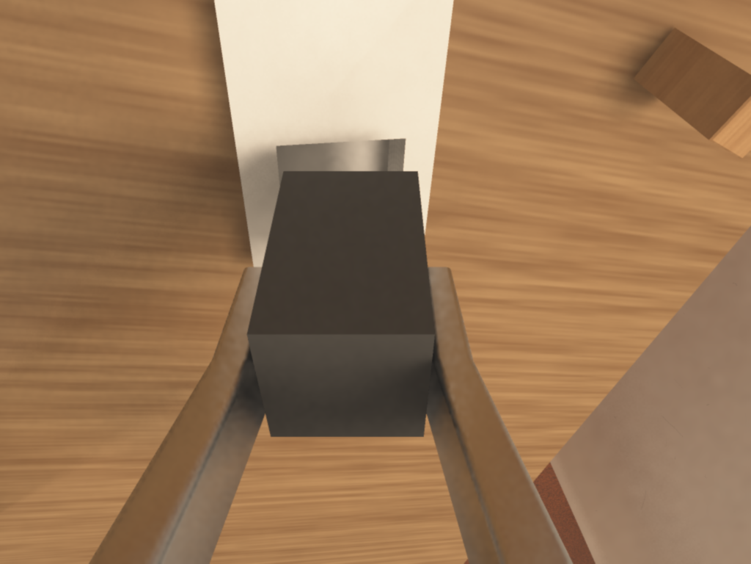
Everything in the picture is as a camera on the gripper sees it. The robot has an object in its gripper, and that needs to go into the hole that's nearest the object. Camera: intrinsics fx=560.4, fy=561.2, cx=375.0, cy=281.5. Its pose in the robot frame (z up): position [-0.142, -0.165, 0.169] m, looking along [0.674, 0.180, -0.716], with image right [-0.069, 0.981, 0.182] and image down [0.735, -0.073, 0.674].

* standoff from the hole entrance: 0.0222 m
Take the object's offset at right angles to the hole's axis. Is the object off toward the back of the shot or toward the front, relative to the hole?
Toward the front
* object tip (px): (352, 225)
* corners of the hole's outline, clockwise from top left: (275, 145), (405, 138), (397, 239), (285, 249)
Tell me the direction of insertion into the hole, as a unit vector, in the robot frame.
[0.00, 0.00, -1.00]
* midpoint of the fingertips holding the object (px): (348, 299)
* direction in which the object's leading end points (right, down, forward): [0.00, -0.68, 0.73]
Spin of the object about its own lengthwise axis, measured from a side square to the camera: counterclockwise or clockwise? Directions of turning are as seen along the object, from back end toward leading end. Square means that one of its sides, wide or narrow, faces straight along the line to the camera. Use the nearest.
counterclockwise
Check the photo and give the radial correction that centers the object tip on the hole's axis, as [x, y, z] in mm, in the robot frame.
[4.6, 0.1, 0.0]
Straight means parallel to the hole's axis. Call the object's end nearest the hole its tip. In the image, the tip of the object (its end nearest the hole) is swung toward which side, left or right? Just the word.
right
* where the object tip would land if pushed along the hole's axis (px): (342, 185)
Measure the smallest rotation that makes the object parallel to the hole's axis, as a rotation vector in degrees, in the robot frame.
[-10, 0, 0]
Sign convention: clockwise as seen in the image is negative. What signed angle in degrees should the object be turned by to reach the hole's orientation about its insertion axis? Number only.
-2
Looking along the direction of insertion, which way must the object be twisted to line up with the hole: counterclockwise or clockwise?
clockwise
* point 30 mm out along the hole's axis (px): (356, 252)
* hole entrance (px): (342, 196)
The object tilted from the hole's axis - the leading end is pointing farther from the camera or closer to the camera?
farther
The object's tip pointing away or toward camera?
away
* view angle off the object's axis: 37°
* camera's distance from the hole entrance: 19.4 cm
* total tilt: 10°
